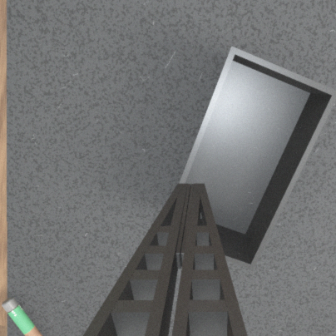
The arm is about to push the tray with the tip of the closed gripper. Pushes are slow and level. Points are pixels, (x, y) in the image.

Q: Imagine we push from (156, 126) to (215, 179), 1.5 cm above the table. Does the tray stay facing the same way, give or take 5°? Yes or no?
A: No
